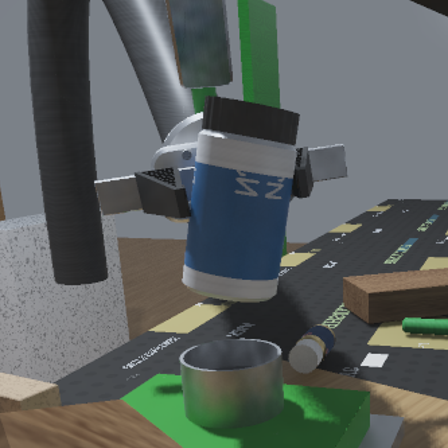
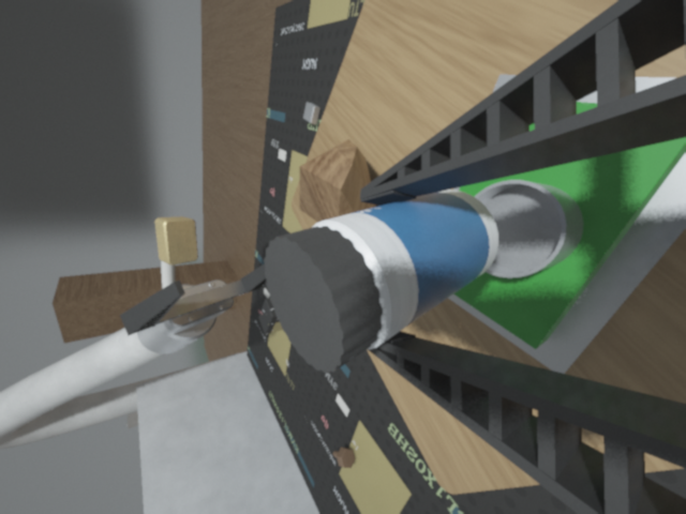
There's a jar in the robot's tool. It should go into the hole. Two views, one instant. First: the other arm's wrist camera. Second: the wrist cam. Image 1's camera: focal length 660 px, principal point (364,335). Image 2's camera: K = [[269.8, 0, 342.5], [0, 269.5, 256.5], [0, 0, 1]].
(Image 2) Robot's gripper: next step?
Swing the jar's tail end 11° up in the image, pivoting on its leading end. Move the jar 8.7 mm toward the camera. Then slide it straight in.
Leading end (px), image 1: (229,291)
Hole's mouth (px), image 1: (231,353)
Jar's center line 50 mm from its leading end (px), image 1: (245,169)
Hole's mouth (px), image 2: (505,229)
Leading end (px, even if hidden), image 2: (451,236)
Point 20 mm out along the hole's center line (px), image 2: (484,231)
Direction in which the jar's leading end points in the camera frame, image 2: [0.76, -0.29, 0.58]
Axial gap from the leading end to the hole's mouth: 30.4 mm
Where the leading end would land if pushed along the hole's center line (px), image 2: (486,232)
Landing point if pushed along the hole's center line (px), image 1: (234,360)
